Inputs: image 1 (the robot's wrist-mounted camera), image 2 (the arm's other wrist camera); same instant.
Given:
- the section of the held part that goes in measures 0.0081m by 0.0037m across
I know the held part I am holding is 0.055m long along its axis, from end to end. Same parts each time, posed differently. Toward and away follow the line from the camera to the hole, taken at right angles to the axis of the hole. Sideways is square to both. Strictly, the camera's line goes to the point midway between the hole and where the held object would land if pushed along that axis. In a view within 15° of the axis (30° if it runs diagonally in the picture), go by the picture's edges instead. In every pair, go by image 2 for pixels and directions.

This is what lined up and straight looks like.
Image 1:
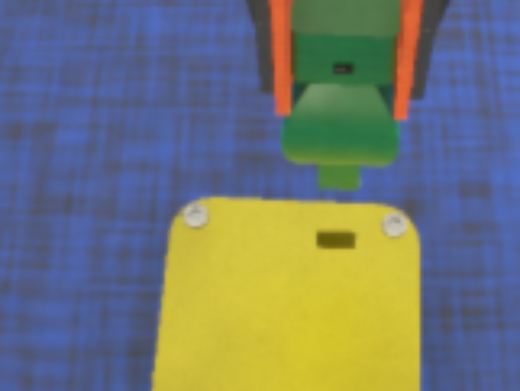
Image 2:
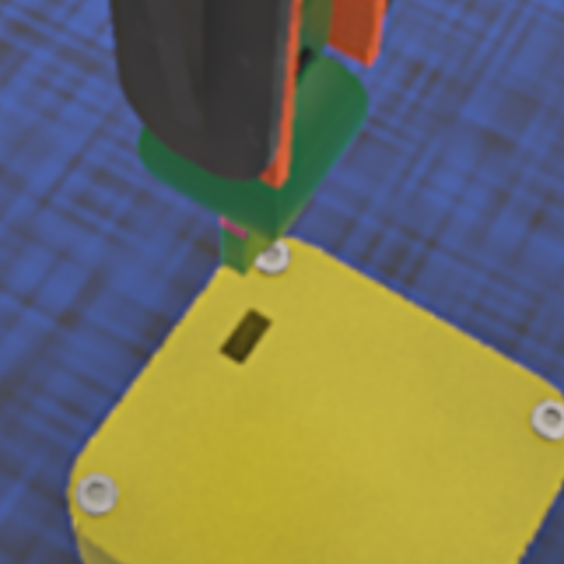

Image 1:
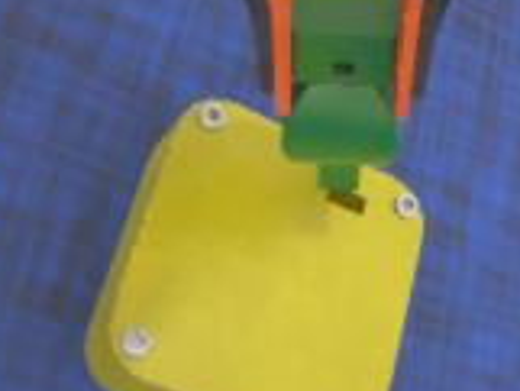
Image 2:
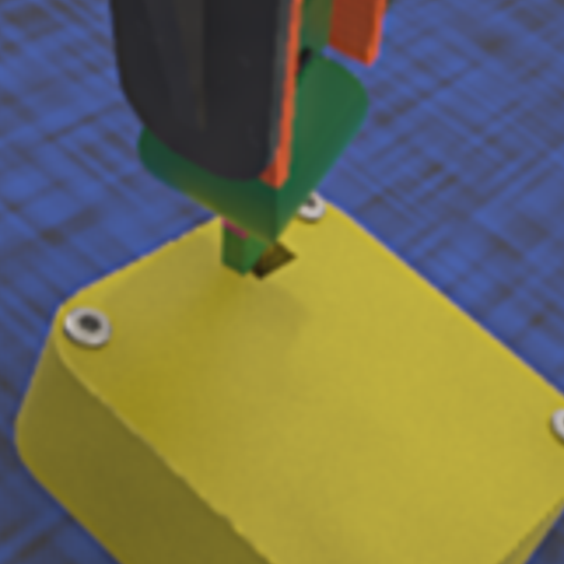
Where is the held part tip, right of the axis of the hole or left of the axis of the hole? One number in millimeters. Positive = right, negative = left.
-3
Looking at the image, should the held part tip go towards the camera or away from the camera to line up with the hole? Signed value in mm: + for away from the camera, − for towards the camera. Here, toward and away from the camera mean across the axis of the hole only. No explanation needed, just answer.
2
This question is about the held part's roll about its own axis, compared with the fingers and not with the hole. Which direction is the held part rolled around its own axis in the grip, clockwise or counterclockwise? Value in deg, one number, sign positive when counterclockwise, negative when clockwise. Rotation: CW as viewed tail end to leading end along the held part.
0
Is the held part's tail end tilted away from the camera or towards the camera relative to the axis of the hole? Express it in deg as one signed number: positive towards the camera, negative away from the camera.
24
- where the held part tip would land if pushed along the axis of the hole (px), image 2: [243, 260]
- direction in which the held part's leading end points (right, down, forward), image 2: [-0.05, 0.54, 0.84]

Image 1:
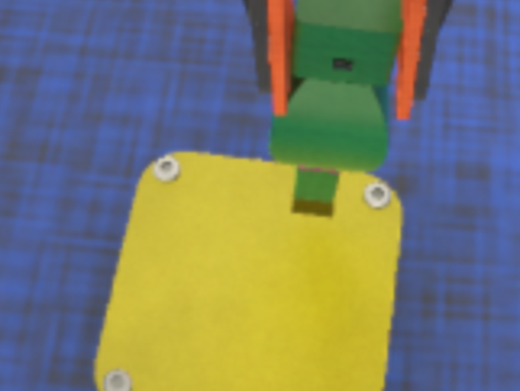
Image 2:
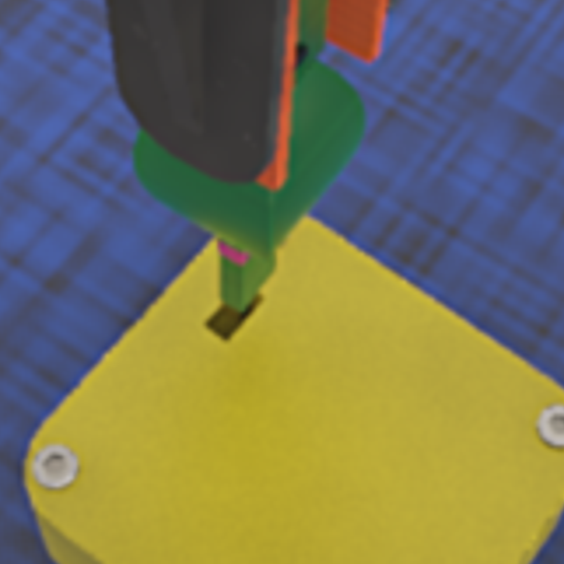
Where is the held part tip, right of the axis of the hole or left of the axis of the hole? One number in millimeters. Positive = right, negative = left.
2
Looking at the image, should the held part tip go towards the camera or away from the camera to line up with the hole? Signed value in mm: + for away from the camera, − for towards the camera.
1
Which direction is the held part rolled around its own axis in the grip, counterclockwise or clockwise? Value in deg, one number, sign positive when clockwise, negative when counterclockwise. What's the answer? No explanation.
1
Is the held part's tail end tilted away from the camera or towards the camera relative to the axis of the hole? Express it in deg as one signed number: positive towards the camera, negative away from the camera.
-6
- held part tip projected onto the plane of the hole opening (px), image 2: [246, 317]
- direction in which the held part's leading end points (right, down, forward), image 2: [-0.04, 0.64, 0.77]

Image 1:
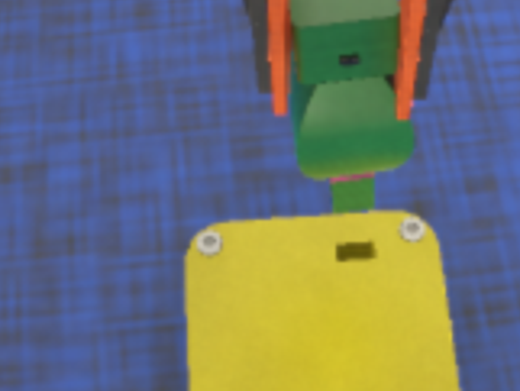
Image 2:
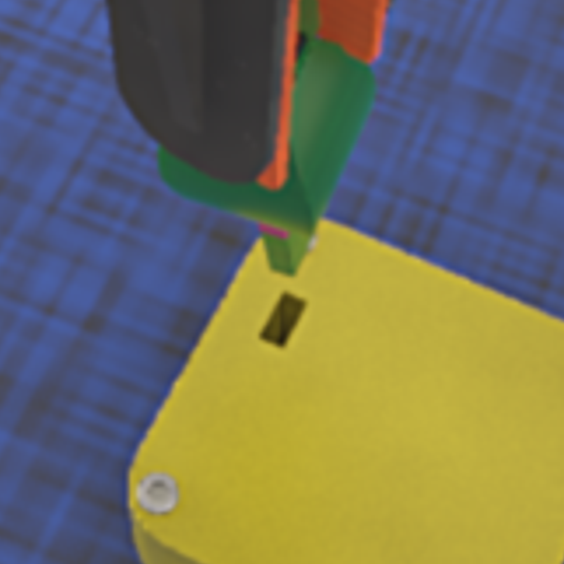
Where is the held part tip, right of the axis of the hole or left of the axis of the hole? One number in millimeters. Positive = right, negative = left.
1
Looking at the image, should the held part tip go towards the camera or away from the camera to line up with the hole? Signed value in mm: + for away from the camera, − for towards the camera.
2
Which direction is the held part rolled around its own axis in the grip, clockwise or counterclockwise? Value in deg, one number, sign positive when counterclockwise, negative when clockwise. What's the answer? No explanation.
10
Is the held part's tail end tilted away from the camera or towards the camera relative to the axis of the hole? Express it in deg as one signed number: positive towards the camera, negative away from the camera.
0
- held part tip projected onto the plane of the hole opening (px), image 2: [286, 331]
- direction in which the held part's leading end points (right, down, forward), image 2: [0.10, 0.55, 0.83]

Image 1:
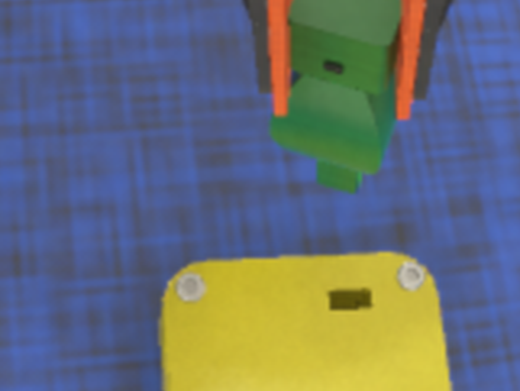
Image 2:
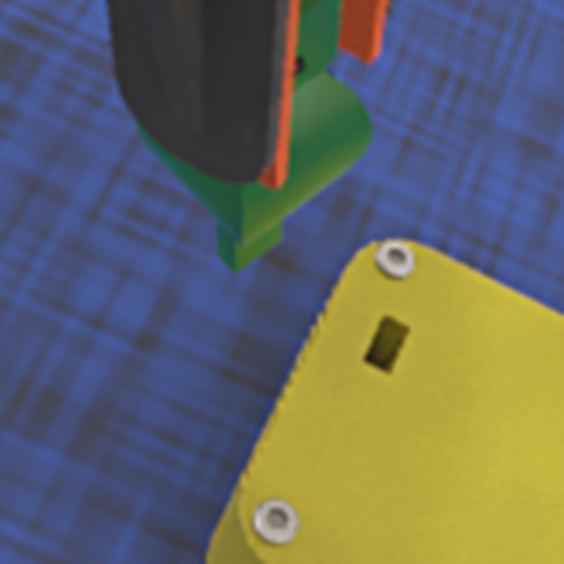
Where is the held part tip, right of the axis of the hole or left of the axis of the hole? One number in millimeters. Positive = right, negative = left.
-22
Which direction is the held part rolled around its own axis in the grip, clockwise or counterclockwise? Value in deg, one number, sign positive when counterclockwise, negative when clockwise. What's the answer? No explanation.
-16
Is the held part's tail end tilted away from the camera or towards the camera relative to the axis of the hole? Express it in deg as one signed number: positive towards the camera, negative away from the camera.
9
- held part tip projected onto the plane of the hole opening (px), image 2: [236, 276]
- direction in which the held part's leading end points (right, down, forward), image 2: [-0.05, 0.54, 0.84]
